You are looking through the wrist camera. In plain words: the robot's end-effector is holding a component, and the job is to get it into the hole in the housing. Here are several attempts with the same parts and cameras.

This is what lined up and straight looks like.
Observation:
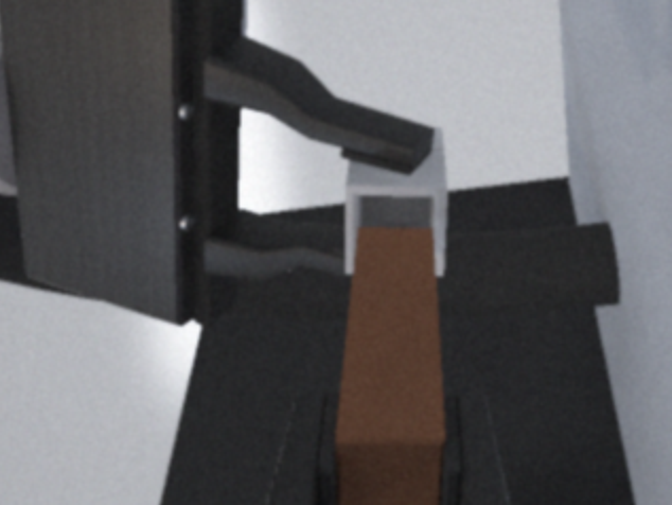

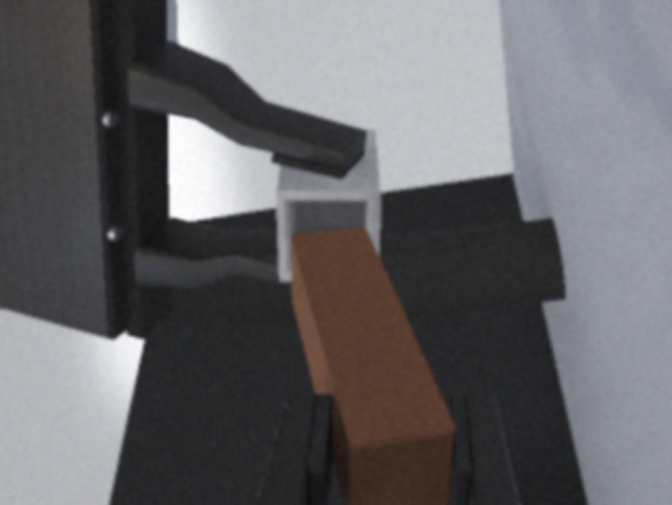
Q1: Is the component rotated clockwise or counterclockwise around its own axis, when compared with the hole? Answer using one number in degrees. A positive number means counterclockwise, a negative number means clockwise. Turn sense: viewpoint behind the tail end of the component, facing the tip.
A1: 0.0
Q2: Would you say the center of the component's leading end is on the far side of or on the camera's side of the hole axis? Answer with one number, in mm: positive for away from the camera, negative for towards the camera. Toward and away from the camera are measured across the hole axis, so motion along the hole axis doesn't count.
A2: 0
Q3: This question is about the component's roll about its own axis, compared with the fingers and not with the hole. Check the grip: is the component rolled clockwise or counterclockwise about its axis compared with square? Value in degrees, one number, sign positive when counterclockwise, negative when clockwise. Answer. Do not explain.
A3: 0.0
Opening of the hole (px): [329, 236]
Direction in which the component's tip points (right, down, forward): [-0.28, -0.42, 0.87]

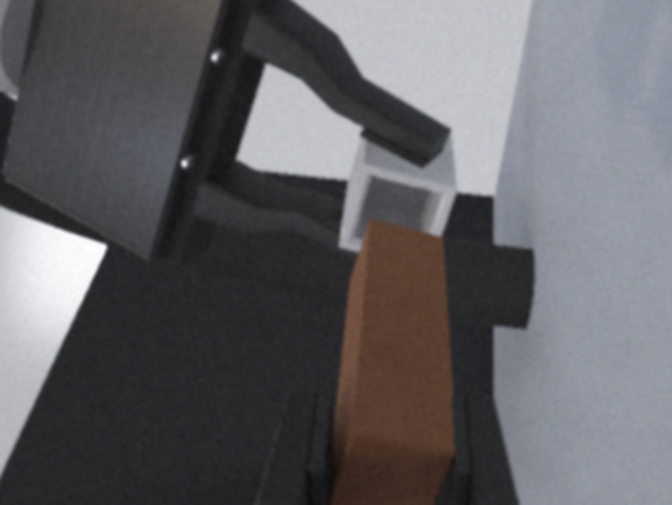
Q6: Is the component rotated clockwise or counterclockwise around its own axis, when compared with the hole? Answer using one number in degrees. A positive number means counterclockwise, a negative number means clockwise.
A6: -0.6
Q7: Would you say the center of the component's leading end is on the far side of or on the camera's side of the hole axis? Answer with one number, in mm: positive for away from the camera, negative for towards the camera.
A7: -2
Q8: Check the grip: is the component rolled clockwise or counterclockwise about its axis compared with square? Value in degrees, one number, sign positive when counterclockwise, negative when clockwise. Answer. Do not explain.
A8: -15.0
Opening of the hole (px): [397, 218]
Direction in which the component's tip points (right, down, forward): [-0.03, -0.44, 0.90]

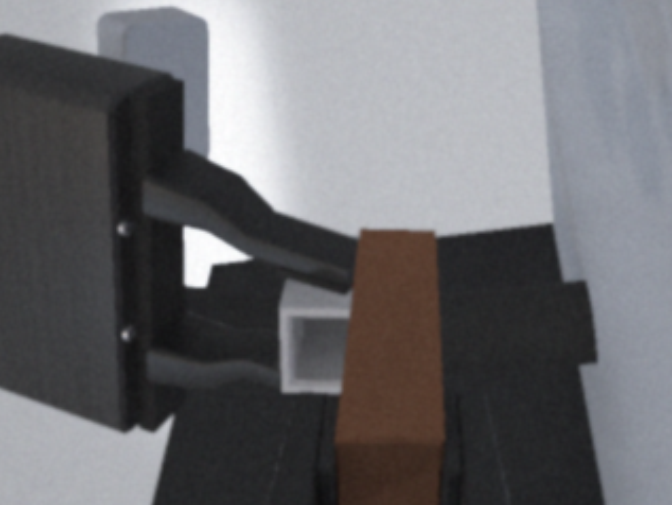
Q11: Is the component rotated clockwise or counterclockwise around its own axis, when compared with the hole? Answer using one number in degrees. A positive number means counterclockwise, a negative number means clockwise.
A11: 0.0
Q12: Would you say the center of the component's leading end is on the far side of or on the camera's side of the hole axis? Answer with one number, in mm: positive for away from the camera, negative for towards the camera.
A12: -29
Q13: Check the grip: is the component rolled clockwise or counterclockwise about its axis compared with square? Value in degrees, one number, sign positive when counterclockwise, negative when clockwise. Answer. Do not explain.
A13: 0.0
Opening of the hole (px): [330, 352]
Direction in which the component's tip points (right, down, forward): [-0.03, -0.42, 0.91]

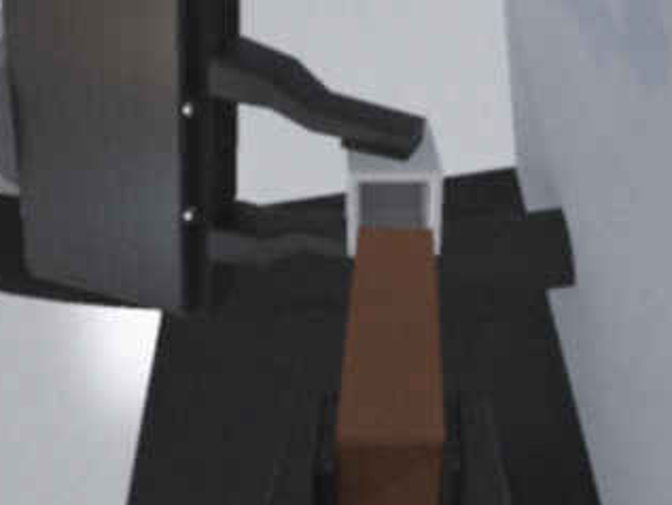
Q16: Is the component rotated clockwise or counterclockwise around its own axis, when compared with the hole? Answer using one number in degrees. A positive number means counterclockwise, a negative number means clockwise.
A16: 0.0
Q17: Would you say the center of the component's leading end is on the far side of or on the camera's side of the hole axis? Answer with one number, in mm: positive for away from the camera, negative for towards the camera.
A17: -5
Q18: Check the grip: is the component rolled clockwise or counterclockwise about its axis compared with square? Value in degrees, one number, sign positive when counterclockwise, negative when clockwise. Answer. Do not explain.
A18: 0.0
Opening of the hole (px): [394, 214]
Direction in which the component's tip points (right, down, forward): [-0.04, -0.43, 0.90]

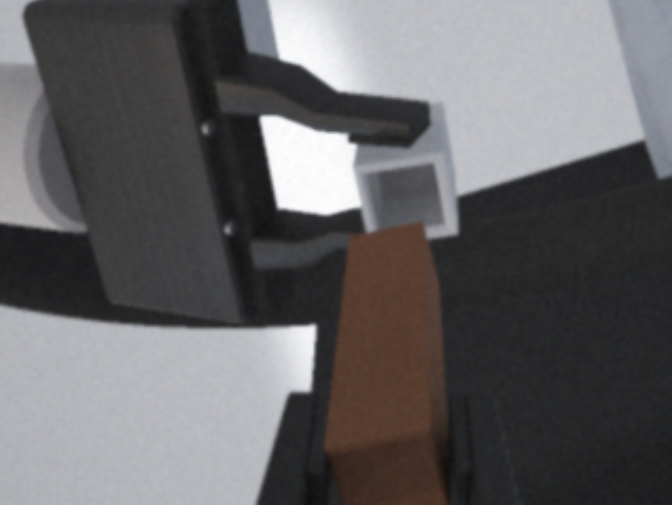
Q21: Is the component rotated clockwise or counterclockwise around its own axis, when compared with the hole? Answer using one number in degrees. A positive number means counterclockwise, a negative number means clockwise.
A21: 2.3
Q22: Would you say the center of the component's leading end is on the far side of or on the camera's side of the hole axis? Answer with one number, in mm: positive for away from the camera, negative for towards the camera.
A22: -2
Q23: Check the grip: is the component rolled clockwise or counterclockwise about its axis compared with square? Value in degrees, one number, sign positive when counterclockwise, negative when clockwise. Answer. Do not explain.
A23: 14.2
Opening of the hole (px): [405, 201]
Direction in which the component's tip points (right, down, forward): [-0.04, -0.43, 0.90]

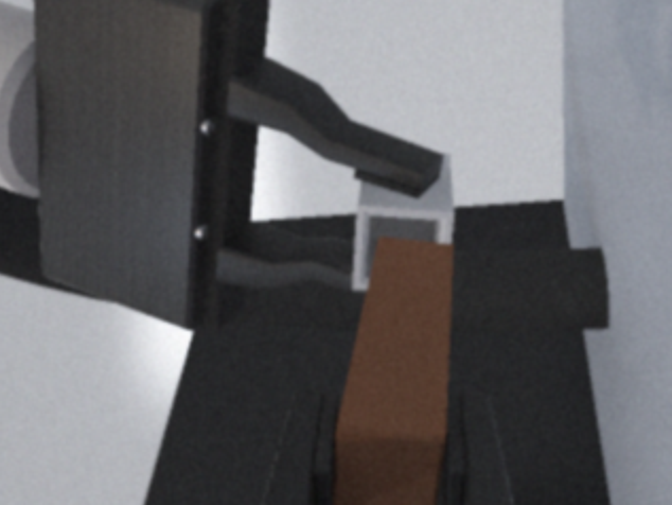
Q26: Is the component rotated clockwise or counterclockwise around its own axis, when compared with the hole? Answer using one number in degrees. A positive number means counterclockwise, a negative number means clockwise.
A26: -0.5
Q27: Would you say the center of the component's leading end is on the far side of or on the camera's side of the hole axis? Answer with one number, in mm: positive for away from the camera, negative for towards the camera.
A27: -7
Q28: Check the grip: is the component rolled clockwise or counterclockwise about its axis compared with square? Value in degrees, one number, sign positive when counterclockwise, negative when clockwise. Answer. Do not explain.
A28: -3.5
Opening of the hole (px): [402, 251]
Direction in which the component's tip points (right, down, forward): [0.03, -0.37, 0.93]

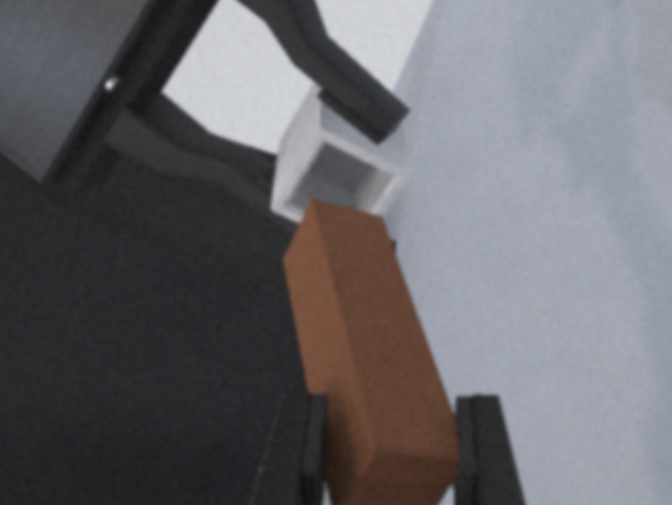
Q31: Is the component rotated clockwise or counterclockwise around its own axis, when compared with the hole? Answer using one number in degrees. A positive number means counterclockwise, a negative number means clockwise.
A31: 6.8
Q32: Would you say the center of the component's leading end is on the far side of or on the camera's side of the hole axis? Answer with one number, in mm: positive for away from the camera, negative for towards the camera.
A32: 4
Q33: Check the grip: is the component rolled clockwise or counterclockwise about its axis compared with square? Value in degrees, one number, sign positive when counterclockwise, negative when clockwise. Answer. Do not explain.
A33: -23.2
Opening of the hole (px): [341, 191]
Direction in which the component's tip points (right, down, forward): [-0.26, -0.53, 0.81]
